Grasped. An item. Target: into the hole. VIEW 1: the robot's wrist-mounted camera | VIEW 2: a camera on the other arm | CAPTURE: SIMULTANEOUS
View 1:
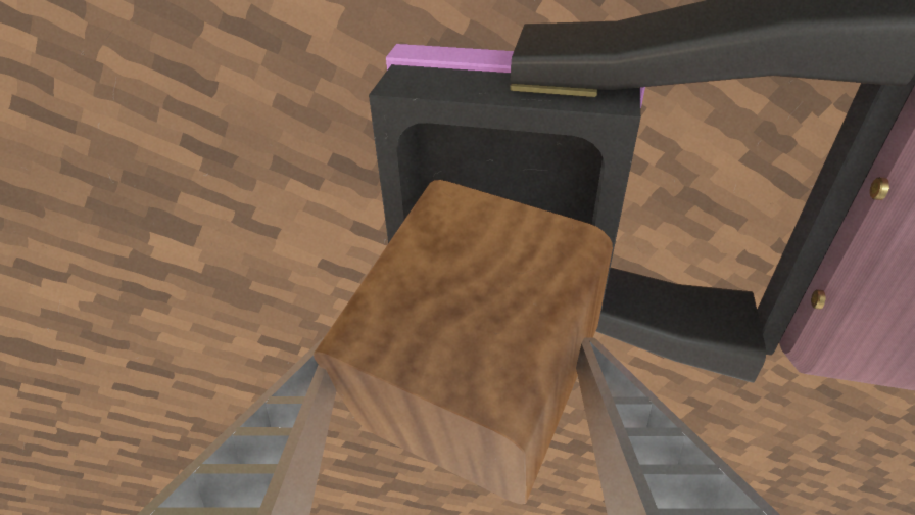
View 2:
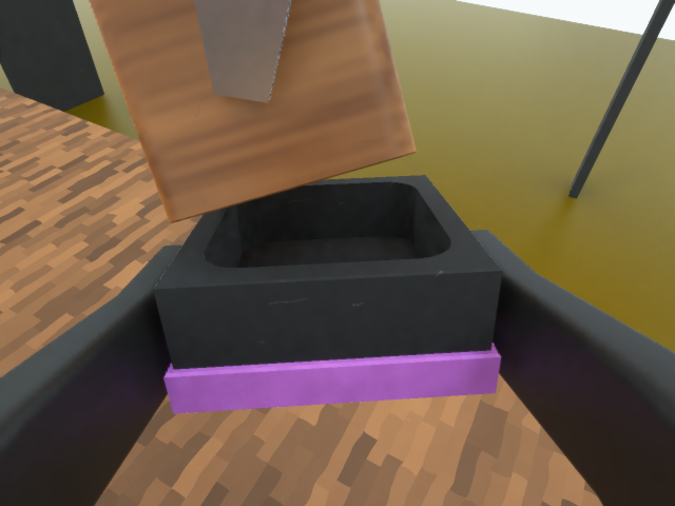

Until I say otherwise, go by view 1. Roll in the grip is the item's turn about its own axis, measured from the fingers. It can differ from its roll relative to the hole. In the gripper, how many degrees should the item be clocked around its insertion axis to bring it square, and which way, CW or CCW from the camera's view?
6° CW
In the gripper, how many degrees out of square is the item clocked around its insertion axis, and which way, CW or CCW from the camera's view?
6° CCW
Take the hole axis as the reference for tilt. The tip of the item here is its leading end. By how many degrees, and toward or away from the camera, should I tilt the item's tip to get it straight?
16 degrees, away from the camera.
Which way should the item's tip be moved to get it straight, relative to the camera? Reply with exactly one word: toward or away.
away
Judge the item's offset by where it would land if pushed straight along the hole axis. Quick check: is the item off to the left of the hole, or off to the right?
It's off to the right.
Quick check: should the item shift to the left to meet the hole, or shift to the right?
It should shift to the left.
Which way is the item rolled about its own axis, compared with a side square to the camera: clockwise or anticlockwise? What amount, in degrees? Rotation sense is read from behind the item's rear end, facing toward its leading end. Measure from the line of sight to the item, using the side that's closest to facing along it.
17° anticlockwise
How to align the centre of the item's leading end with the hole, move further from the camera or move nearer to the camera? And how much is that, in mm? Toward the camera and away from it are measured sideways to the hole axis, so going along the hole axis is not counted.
4 mm nearer
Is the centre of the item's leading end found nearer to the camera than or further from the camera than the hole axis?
Further
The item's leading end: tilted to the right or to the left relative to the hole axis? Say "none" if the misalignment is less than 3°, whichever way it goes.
Right
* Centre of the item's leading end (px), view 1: (516, 260)
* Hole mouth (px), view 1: (495, 216)
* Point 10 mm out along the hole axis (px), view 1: (488, 240)
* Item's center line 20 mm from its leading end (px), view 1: (482, 325)
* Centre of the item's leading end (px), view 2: (300, 184)
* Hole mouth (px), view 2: (327, 215)
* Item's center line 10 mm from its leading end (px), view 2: (286, 137)
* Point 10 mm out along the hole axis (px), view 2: (325, 174)
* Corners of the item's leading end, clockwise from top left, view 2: (159, 227), (226, 204), (390, 157), (422, 151)
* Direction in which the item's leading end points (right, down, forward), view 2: [0.27, 0.94, 0.19]
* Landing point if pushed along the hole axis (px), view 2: (304, 228)
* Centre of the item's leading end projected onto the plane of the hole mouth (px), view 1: (522, 235)
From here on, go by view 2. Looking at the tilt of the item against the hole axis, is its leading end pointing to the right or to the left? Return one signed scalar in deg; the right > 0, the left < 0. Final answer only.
13
